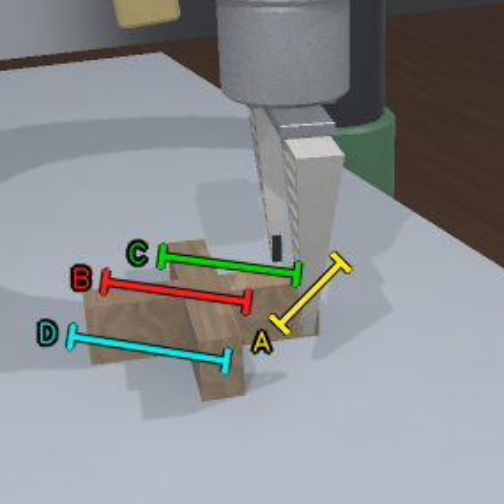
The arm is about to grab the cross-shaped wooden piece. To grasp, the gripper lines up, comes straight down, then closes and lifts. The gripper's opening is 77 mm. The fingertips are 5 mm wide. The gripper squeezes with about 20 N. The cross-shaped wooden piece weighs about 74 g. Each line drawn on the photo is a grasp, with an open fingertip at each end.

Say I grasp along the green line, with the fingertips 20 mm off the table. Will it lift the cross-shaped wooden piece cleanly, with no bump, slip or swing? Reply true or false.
false
